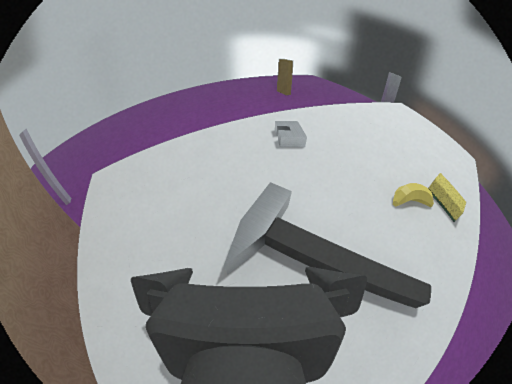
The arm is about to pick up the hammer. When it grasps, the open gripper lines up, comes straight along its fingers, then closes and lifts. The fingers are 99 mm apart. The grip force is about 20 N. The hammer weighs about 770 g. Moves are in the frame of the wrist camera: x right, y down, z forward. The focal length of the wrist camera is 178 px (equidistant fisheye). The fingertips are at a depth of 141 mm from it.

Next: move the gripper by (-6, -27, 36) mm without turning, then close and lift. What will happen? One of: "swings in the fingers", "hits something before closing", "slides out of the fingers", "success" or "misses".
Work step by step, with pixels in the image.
Open fingertips: (196, 232) and (291, 232)
Their height above the table: 31 mm
Way in: clear.
The fingers overlap it by 2 mm from their tips.
They meet a corner or a slope.
That's too steep for friction to hold.
Answer: slides out of the fingers

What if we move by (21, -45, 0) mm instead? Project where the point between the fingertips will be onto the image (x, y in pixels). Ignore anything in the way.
(274, 221)

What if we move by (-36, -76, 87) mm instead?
(223, 186)
